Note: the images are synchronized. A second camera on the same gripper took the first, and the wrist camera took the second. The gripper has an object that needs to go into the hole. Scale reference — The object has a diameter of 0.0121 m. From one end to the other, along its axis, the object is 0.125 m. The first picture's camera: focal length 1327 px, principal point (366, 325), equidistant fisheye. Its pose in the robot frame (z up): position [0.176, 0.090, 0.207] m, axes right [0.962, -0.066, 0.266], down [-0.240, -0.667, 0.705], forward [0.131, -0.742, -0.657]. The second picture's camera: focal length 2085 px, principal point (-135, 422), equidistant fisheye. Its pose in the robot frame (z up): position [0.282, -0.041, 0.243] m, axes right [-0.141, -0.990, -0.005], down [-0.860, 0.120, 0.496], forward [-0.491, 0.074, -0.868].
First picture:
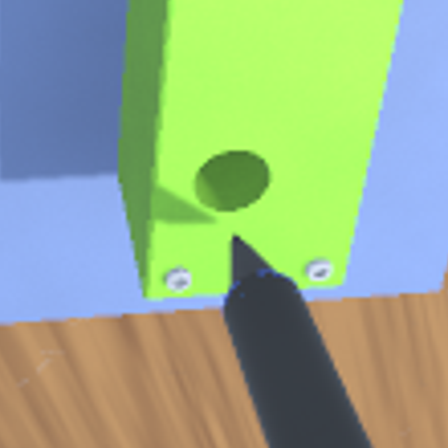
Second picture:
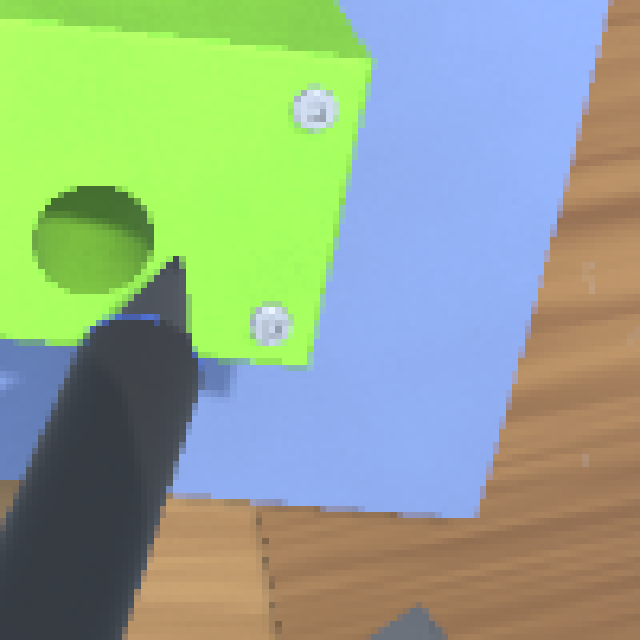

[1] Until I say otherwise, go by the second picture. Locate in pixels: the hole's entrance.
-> (93, 240)
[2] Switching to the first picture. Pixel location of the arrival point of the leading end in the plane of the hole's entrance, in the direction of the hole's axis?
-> (230, 220)
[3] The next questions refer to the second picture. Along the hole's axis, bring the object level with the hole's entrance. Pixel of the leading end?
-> (172, 243)
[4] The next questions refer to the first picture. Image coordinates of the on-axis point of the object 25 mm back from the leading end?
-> (264, 310)
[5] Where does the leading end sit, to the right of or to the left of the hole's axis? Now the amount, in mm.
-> 2.1 mm left
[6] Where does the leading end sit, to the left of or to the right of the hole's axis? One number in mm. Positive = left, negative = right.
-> 2.1
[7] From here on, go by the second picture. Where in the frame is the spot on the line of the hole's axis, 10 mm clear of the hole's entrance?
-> (102, 282)
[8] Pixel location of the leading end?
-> (177, 260)
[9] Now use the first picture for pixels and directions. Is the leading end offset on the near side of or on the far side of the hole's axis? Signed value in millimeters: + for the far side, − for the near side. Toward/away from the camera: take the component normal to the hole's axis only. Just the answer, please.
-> 8.1
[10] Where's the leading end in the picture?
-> (235, 236)
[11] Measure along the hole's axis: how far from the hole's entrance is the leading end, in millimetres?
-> 4.1 mm
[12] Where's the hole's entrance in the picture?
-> (232, 181)
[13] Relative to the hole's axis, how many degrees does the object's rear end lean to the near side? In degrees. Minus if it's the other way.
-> 16
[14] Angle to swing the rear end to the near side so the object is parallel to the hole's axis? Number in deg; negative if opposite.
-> -16
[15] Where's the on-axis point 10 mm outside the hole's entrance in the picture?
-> (244, 221)
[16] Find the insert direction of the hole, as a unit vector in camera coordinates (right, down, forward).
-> [-0.27, -0.71, 0.66]
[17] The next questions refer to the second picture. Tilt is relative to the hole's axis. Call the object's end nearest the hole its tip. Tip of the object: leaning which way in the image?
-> Right
